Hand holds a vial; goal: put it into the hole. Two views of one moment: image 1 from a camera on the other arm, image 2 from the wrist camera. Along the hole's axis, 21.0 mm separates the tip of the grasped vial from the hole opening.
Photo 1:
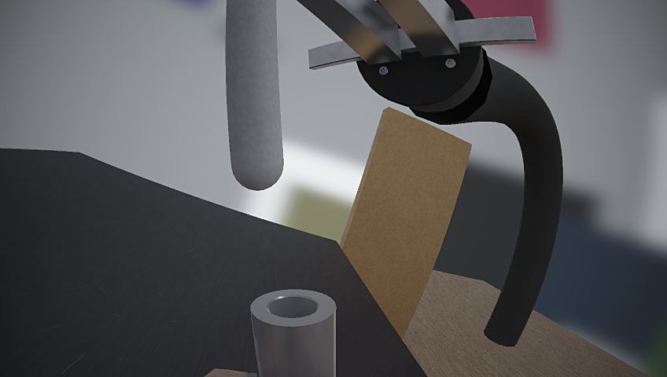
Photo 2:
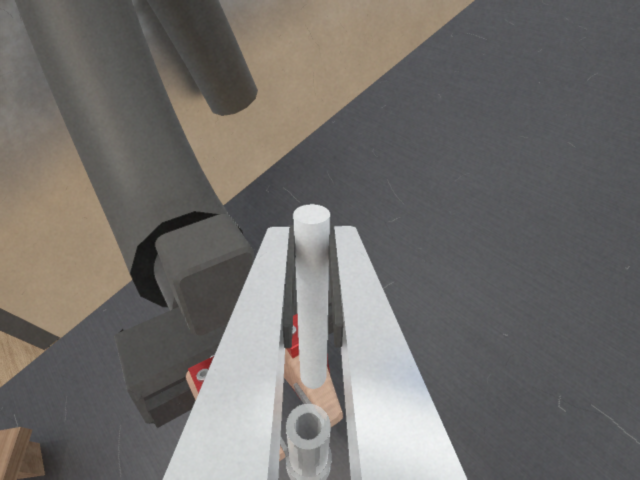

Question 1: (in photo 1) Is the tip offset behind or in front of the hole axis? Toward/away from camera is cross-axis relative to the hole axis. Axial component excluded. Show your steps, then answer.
Photo 1: tip at [260, 189], hole at [293, 305]
Photo 2: tip at [313, 382], hole at [308, 425]
Let g be the gap along the axis, d the offset away from photo 1's camera, and s the offset to the right in photo 1
s ≈ -4.8 mm
In photo 1 it looks 17.6 mm out along the axis: 0.9 g + 0.44 d + 0.02 s = 17.6
In photo 2 it looks 12.5 mm out along the axis: 0.36 g - 0.69 d - 0.63 s = 12.5
Solving: g = 21.0 mm, d = -2.8 mm
Final answer: in front
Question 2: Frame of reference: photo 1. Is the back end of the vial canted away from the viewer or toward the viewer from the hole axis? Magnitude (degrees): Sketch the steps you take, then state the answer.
If it were straight, the vial would be seen about 87° from end-on
It's seen about 81° from end-on
Its back end leans 87 - 81 = 6° toward the viewer, so its tip points away from the viewer
Final answer: toward, 6 degrees
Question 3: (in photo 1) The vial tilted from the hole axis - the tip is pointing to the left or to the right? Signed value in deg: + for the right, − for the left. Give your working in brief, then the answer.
Tip at [260, 189]
20 mm back along its center line: [251, 63]
If it were straight, that would be at [263, 67]
The difference has a component of 10.8 px to the left
At about 6.2 px/mm, that's 10.8 / 6.2 = 1.7 mm
Its back end leans asin(1.7 / 20) = 5° that way, so its tip points to the right
Final answer: 5
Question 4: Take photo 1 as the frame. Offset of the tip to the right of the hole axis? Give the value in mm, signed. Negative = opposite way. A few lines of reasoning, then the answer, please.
Tip at [260, 189], hole at [293, 305]
Gap along the axis ≈ 21.0 mm
Pushed straight in, it lands at [266, 313]
Its miss has a component of 27.3 px to the left
Scale that way ≈ 5.69 px/mm
Offset = 27.3 / 5.69 = 4.8 mm
Final answer: -4.8
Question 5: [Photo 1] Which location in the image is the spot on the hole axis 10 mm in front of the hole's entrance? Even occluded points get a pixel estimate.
[291, 253]
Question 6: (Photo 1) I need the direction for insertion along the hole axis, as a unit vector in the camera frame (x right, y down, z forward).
[0.00, 1.00, 0.04]
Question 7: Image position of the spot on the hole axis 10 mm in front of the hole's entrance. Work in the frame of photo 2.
[308, 413]
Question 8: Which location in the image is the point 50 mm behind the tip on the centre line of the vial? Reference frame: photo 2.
[312, 260]
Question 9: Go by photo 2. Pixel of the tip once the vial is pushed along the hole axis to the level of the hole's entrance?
[313, 410]
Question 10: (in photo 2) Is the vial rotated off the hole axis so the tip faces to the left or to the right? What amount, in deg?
right, 1 degree
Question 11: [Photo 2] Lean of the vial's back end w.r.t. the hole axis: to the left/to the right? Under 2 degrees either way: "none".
none
